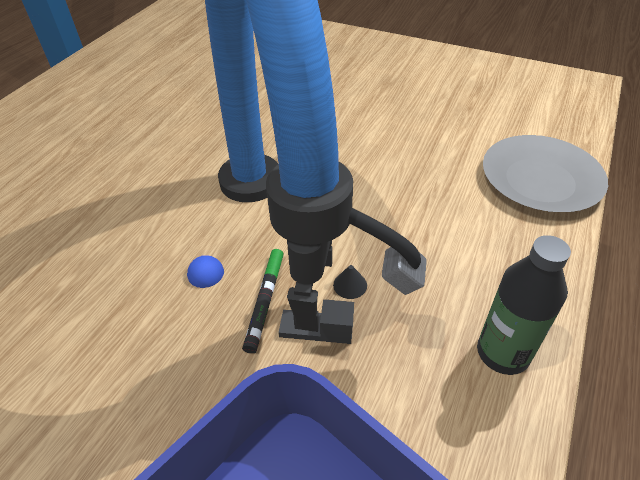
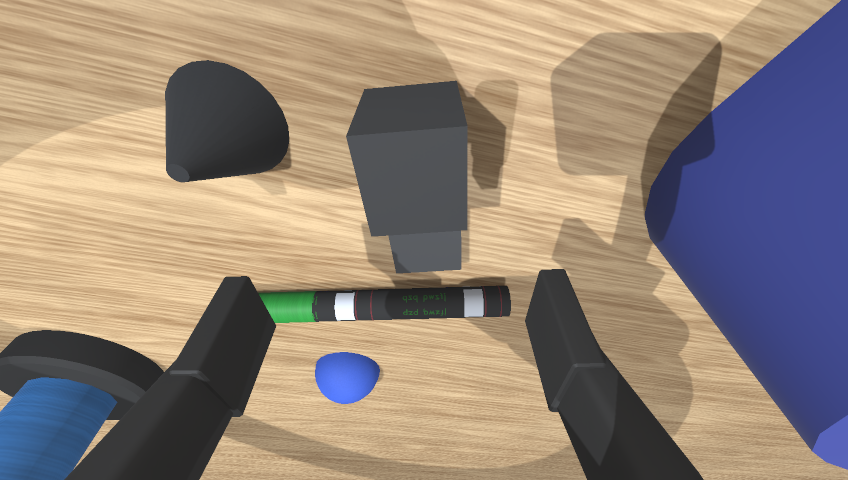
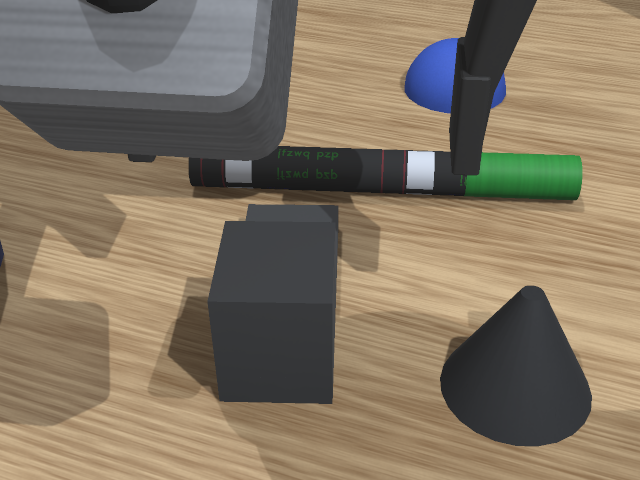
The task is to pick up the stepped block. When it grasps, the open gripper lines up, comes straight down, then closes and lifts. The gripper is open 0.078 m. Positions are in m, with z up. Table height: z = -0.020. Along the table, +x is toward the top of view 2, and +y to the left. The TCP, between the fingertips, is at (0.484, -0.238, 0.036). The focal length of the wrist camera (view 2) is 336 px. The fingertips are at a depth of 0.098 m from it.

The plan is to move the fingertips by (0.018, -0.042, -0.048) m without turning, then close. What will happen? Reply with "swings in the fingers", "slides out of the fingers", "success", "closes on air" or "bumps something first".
bumps something first
